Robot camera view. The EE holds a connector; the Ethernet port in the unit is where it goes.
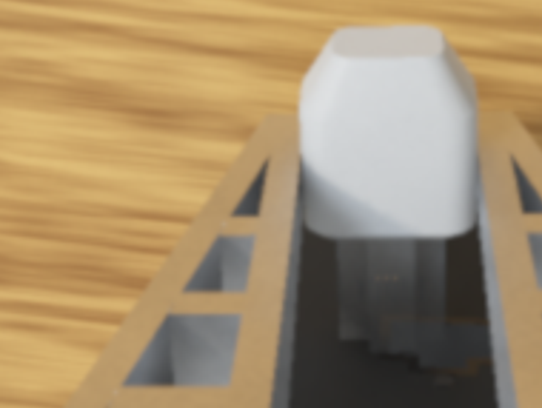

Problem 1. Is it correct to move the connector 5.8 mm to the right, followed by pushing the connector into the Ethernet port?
No. Tilt the connector's back end 2° to the right and 3° away from the viewer, pivoting on its leading end. Then make that move, and slide it straight in.
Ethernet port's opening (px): (442, 339)
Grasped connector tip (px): (391, 323)
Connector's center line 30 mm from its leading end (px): (388, 85)
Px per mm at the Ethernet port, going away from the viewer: 4.9
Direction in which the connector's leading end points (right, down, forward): [0.04, 0.92, 0.40]
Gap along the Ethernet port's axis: 1.7 mm
